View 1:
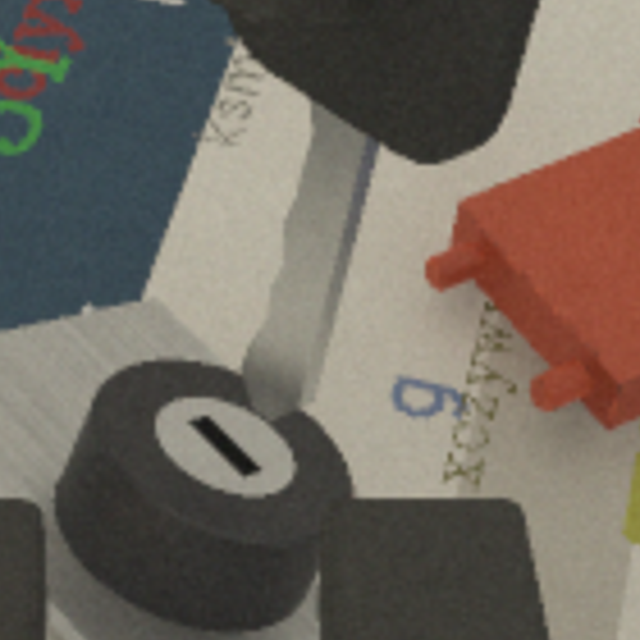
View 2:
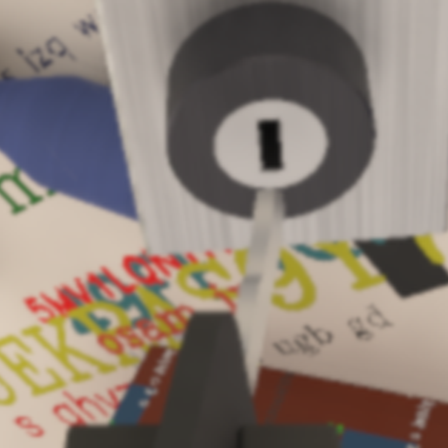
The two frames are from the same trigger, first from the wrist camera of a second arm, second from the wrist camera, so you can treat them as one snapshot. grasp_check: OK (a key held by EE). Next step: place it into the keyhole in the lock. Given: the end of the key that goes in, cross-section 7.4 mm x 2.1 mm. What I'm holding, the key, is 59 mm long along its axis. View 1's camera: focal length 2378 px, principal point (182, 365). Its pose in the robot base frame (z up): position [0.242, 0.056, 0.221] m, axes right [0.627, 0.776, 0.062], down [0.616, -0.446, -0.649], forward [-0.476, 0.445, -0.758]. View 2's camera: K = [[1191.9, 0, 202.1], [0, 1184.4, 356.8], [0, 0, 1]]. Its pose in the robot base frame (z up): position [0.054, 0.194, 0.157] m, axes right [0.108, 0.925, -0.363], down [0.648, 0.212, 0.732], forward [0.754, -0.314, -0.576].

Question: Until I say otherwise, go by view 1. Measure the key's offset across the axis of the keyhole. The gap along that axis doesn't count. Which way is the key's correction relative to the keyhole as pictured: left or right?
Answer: Left
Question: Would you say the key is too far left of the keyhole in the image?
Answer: No
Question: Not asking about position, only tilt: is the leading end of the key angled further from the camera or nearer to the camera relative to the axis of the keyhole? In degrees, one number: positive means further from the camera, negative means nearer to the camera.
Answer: 4.6
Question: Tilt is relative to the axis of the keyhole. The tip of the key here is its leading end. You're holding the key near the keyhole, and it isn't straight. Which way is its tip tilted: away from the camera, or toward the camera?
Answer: away
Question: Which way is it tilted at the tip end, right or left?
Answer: right
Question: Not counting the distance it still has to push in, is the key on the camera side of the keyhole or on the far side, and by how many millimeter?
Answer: On the camera side, 1.4 mm.
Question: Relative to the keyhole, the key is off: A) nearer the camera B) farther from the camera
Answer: A
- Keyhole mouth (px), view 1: (225, 445)
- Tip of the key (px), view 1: (269, 409)
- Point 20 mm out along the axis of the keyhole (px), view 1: (307, 271)
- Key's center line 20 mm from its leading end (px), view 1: (314, 224)
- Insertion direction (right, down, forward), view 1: [-0.34, 0.77, 0.54]
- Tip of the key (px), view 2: (273, 197)
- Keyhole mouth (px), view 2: (270, 145)
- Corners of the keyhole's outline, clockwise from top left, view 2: (256, 119), (280, 117), (283, 170), (261, 172)
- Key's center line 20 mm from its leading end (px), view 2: (250, 309)
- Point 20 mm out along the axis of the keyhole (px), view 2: (277, 262)
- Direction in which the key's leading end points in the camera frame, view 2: [0.16, -0.69, 0.70]
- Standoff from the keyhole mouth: 6.5 mm
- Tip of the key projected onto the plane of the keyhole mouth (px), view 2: (271, 162)
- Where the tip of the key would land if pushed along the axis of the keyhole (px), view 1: (243, 464)
